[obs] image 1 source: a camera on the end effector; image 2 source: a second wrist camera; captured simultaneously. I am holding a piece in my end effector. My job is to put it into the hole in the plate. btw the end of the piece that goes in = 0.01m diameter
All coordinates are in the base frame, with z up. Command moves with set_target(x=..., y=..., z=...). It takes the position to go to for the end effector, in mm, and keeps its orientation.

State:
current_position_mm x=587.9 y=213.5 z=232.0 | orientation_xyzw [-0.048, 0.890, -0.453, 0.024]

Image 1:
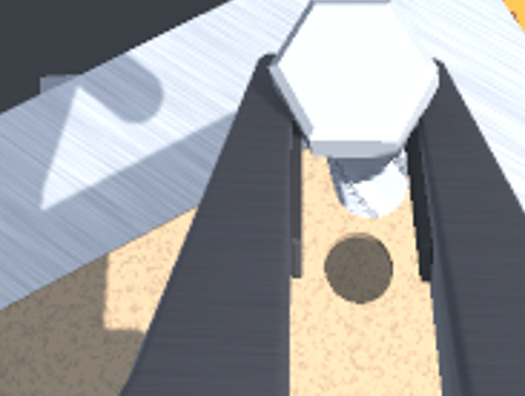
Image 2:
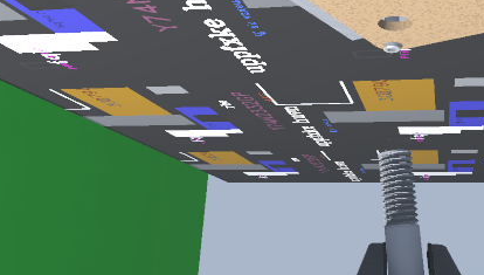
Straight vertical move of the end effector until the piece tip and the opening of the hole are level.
set_target(x=587.9, y=213.5, z=192.0)
